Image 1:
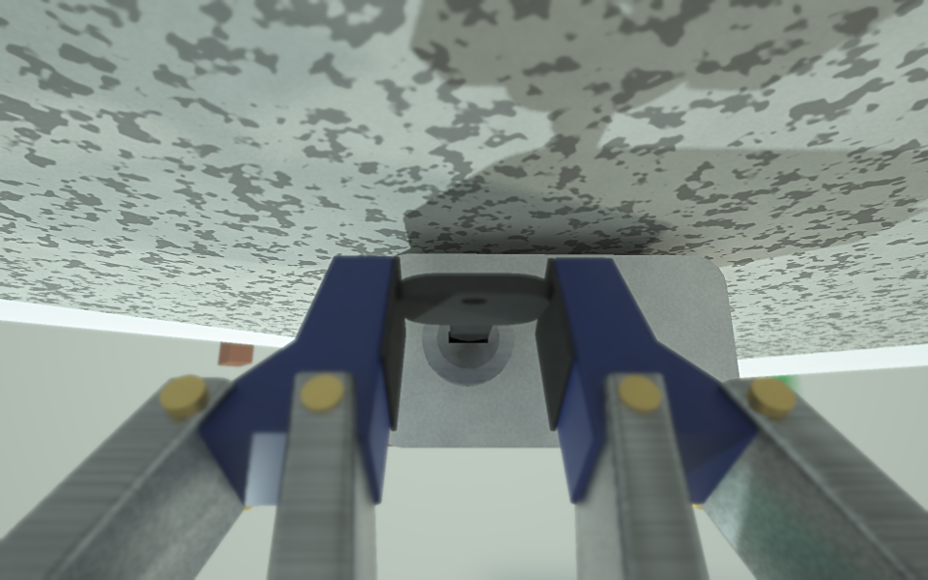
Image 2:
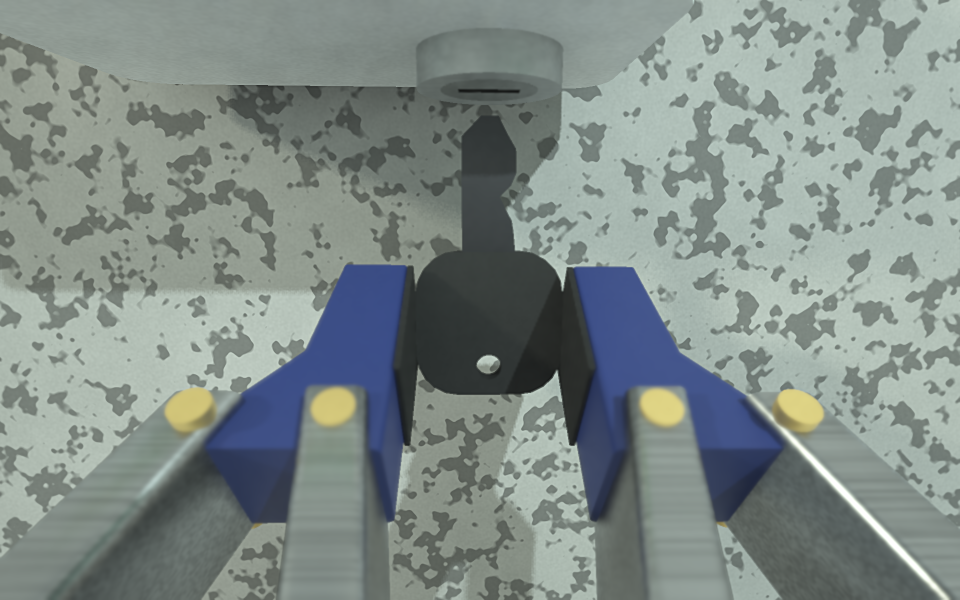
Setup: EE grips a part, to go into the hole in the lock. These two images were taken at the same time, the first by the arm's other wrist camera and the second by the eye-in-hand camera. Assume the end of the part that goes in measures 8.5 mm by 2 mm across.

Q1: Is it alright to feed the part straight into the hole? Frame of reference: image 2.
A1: Yes. It's lined up and straight, so slide it straight in.
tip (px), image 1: [468, 336]
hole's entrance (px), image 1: [468, 337]
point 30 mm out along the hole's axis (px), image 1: [473, 308]
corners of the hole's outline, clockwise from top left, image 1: [448, 331], [488, 331], [488, 343], [448, 343]
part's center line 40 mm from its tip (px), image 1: [474, 289]
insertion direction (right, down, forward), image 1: [-0.02, 0.26, 0.96]
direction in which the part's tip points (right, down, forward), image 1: [-0.01, 0.26, 0.97]
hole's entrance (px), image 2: [489, 90]
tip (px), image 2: [489, 116]
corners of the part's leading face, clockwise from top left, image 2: [481, 115], [498, 115], [497, 117], [480, 117]
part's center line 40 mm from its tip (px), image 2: [488, 373]
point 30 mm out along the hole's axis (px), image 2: [487, 289]
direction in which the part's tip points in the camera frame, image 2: [0.00, -0.98, -0.18]
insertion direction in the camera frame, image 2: [0.01, -0.98, -0.18]
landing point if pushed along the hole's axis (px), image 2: [489, 90]
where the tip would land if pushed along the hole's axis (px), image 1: [467, 338]
